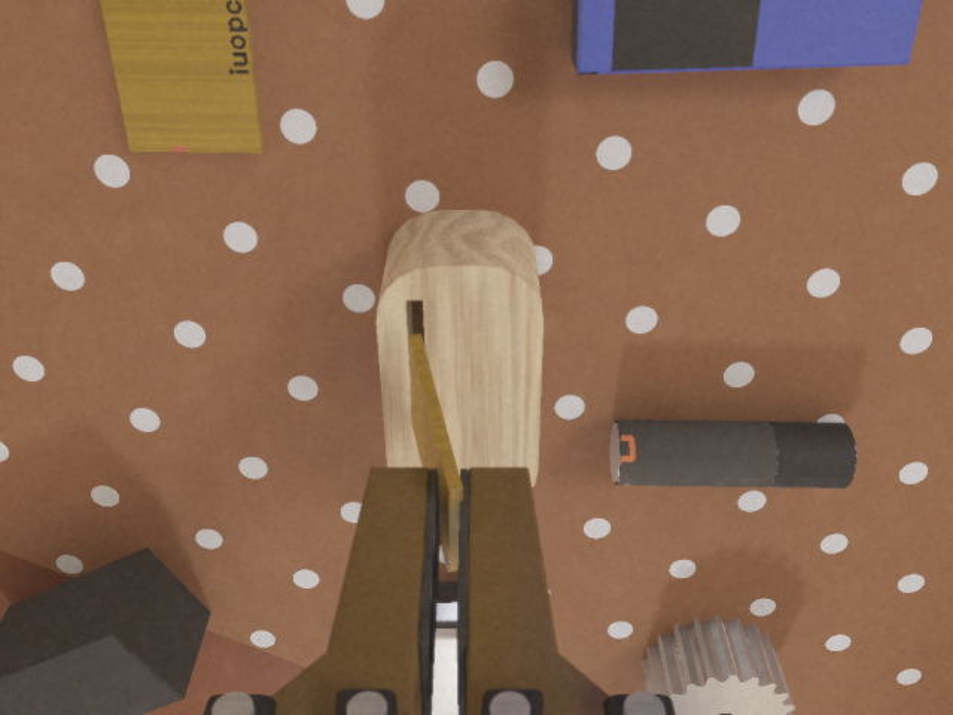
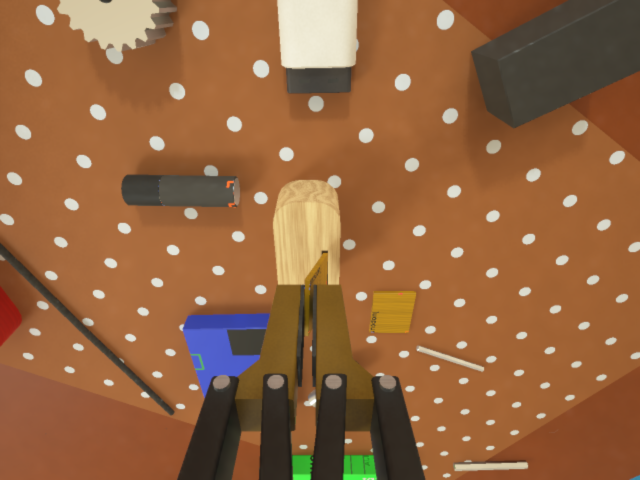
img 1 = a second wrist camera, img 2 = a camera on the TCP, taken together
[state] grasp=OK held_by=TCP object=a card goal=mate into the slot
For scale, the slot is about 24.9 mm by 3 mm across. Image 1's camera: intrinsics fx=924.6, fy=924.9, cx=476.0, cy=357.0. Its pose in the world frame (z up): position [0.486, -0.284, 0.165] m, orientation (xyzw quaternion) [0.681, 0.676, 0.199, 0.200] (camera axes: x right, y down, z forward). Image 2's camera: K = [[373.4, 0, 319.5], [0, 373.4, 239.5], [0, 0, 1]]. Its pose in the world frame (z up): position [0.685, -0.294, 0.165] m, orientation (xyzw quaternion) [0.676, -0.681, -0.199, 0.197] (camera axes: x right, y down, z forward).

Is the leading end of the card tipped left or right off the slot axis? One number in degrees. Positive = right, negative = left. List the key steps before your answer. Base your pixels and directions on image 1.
Leading end at (415, 380)
30 mm back along its center line: (452, 522)
If it were straight, that would be at (404, 492)
The difference has a component of 51.0 px right
At about 6.51 px/mm, that's 51.0 / 6.51 = 7.8 mm
Its rear end leans asin(7.8 / 30) = 15° that way, so its leading end points left
Answer: -15
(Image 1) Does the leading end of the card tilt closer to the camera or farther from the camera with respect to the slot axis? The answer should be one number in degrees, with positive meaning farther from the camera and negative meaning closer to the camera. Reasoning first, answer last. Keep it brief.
Leading end at (415, 380)
30 mm back along its center line: (452, 522)
If it were straight, that would be at (404, 492)
The difference has a component of 34.3 px farther from the camera
At about 4.9 px/mm, that's 34.3 / 4.9 = 7.0 mm
Its rear end leans asin(7.0 / 30) = 13° that way, so its leading end points closer to the camera
Answer: -13
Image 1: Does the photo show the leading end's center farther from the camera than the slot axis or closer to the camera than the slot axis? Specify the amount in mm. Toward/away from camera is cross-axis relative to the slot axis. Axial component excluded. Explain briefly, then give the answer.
Image 1: leading end at (415, 380), slot at (417, 360)
Image 2: leading end at (324, 277), slot at (324, 272)
Let g be the gap along the axis, d the offset away from image 1's camera, and s the offset to the right in image 1
s ≈ 0.1 mm
In image 1 it looks 3.6 mm out along the axis: 0.55 g + 0.84 d = 3.6
In image 2 it looks 2.3 mm out along the axis: 0.61 g - 0.79 d - 0.11 s = 2.3
Solving: g = 5.1 mm, d = 1.0 mm
Answer: 1.0 mm farther
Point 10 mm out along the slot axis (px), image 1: (413, 391)
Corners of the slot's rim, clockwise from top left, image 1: (405, 300), (422, 299), (427, 415), (411, 415)
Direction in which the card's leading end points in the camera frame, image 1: [-0.23, -0.73, 0.65]
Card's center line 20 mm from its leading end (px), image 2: (314, 295)
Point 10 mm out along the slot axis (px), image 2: (325, 285)
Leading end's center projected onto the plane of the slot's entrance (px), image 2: (324, 270)
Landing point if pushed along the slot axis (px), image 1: (417, 364)
